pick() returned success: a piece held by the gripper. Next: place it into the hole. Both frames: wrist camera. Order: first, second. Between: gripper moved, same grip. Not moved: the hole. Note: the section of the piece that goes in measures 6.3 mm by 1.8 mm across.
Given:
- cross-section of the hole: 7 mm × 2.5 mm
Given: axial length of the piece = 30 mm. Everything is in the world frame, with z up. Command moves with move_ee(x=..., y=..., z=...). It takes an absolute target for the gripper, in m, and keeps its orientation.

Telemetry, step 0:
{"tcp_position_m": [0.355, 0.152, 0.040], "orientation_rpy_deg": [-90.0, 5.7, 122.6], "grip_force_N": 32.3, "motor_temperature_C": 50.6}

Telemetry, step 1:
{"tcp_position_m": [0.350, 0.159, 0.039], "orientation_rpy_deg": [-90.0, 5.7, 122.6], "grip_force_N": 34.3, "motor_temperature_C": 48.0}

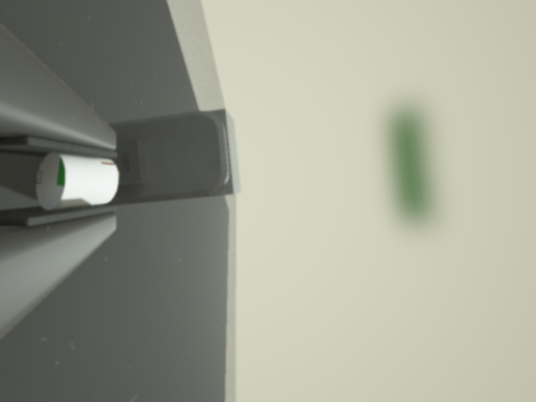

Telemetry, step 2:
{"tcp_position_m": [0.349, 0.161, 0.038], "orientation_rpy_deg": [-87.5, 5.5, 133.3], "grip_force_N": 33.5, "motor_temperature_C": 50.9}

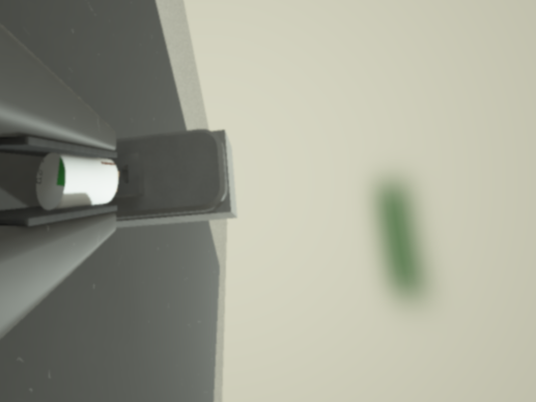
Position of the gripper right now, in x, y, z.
[0.349, 0.161, 0.038]

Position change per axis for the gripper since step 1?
[-0.001, 0.002, -0.001]

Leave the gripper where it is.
move_ee(x=0.349, y=0.161, z=0.038)
